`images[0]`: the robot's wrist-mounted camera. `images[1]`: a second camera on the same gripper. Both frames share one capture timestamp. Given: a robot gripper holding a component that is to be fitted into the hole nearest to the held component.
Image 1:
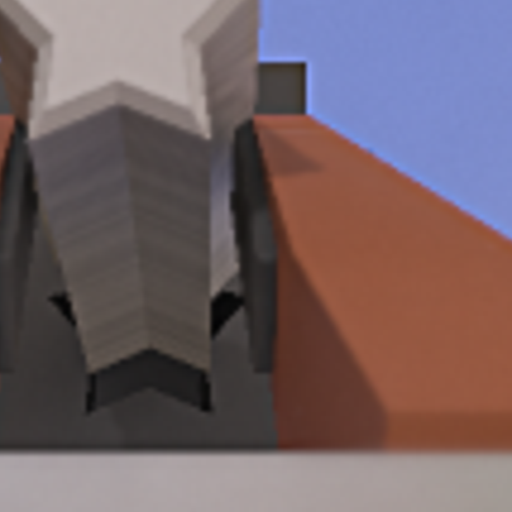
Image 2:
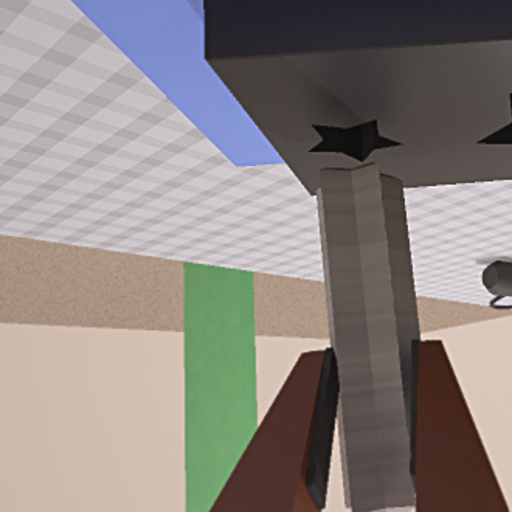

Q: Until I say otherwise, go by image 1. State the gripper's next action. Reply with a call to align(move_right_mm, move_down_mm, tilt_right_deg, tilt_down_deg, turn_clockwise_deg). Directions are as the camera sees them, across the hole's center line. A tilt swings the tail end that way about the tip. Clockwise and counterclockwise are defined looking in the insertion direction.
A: align(-0.1, 1.9, 2, 1, 0)
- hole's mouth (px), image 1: [148, 328]
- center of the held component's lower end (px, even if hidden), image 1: [149, 296]
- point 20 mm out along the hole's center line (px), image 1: [150, 286]
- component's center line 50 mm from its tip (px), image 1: [132, 148]
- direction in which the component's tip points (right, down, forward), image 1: [0.04, 0.31, 0.95]
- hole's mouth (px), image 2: [352, 141]
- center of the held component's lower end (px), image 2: [356, 175]
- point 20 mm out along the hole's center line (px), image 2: [357, 220]
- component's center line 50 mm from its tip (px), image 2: [377, 380]
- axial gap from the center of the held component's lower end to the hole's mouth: 8.1 mm
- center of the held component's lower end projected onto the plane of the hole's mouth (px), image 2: [354, 144]
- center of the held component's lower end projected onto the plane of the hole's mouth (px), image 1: [149, 313]
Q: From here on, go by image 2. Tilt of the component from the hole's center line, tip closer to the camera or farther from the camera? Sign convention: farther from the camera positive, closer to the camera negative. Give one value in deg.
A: -1
